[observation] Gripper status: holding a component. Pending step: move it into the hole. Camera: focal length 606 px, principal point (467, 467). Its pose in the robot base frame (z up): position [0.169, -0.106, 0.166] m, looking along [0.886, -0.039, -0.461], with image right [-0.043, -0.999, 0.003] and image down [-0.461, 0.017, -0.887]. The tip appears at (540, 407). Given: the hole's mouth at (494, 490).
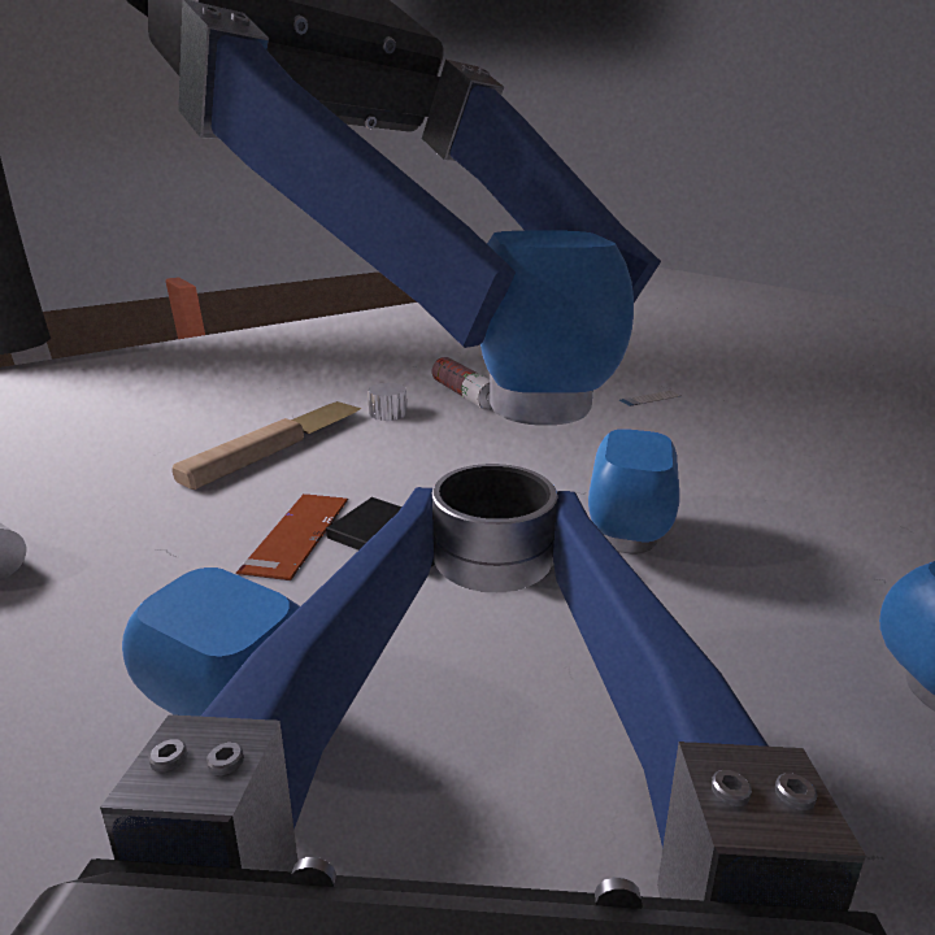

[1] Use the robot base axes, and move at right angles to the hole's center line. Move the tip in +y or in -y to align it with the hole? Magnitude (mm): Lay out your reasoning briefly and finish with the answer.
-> Move right ≈ -12.4 mm, along [-0.13, -0.99, 0.00]
Move away from the camera ≈ -14.2 mm, along [0.99, -0.13, -0.02]
y: -12.4 × -0.99 + -14.2 × -0.13 = 14.1 mm
Final answer: +y, 14.1 mm
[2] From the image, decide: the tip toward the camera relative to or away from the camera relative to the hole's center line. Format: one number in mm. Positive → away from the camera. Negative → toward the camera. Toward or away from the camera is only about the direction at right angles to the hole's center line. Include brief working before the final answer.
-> Tip at (540, 407), hole at (494, 490)
Gap along the axis ≈ 21.1 mm
Pushed straight in, it lands at (536, 470)
Its miss has a component of 21.4 px away from the camera
Scale that way ≈ 1.51 px/mm
Offset = 21.4 / 1.51 = 14.2 mm
Final answer: 14.2
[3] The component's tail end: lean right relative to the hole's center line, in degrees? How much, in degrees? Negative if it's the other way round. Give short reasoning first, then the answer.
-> Tip at (540, 407)
30 mm back along its center line: (546, 305)
If it were straight, that would be at (546, 305)
The difference has a component of 0.0 px right
At about 3.64 px/mm, that's 0.0 / 3.64 = 0.0 mm
Its tail end leans asin(0.0 / 30) = 0° that way
Final answer: 0
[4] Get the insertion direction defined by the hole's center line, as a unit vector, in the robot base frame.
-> [-0.02, 0.00, -1.00]
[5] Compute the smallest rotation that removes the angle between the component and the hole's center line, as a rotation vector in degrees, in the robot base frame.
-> [0, 0, 0]
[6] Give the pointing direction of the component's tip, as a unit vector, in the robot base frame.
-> [-0.02, 0.00, -1.00]
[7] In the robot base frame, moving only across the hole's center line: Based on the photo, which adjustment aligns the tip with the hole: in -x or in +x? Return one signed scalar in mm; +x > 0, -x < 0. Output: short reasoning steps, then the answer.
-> Move right ≈ -12.4 mm, along [-0.13, -0.99, 0.00]
Move away from the camera ≈ -14.2 mm, along [0.99, -0.13, -0.02]
x: -12.4 × -0.13 + -14.2 × 0.99 = -12.4 mm
Final answer: -12.4
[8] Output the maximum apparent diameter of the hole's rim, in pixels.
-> 104 px
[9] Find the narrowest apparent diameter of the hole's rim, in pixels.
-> 49 px
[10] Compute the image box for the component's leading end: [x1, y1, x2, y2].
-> [492, 391, 588, 425]
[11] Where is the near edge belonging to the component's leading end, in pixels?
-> (540, 425)
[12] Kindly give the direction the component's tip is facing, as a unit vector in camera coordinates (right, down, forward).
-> [0.00, 0.90, 0.44]
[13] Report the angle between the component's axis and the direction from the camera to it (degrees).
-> 70°
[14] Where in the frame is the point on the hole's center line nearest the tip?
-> (496, 423)
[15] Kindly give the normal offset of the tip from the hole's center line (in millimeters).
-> 18.8 mm
